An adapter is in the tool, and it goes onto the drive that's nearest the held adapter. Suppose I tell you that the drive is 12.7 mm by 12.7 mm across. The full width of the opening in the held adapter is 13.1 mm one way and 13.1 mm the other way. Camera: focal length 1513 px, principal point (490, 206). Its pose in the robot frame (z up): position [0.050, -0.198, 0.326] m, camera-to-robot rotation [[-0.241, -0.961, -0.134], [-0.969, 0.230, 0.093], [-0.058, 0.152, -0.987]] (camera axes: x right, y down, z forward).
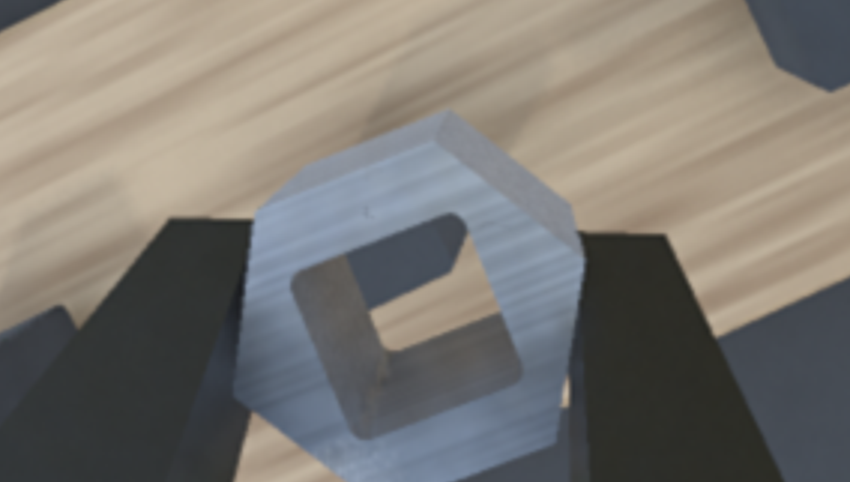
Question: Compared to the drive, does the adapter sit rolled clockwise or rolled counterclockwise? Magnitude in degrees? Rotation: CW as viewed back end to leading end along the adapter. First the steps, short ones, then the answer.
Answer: Across its leading end, its midline runs from (295, 310) to (562, 207)
Matched to the drive, that would run from (300, 320) to (557, 197)
So it's rolled about 4° clockwise
Final answer: 4° clockwise

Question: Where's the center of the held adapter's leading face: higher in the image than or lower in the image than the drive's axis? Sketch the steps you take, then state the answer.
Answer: Leading end at (428, 259), drive at (371, 240)
Gap along the axis ≈ 19.1 mm
Pushed straight on, it lands at (447, 223)
Its miss has a component of 17.9 px up in the image
Scale that way ≈ 9.91 px/mm
Offset = 17.9 / 9.91 = 1.8 mm
Final answer: Higher

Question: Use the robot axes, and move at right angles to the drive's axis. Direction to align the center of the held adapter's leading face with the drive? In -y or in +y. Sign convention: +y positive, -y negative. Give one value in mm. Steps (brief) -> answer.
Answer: Move right ≈ -7.6 mm, along [-0.24, -0.97, 0.00]
Move down in the image ≈ 1.8 mm, along [-0.97, 0.24, 0.00]
y: -7.6 × -0.97 + 1.8 × 0.24 = 7.8 mm
Final answer: 7.8

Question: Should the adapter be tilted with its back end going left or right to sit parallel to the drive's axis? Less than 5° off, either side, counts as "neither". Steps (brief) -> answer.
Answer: Leading end at (428, 259)
20 mm back along its center line: (412, 309)
If it were straight, that would be at (401, 310)
The difference has a component of 11.4 px right
At about 13.49 px/mm, that's 11.4 / 13.49 = 0.8 mm
Its back end leans asin(0.8 / 20) = 2° that way, so its leading end points left
Final answer: neither

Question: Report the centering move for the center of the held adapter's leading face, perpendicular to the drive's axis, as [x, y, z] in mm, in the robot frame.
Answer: [0.1, 7.8, 0.0]

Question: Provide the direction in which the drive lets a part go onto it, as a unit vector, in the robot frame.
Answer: [0.00, 0.00, -1.00]

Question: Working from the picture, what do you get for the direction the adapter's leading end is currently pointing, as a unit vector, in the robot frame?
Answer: [0.01, 0.04, -1.00]

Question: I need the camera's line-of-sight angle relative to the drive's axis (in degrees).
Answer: 13

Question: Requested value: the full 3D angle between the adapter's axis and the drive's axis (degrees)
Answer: 2
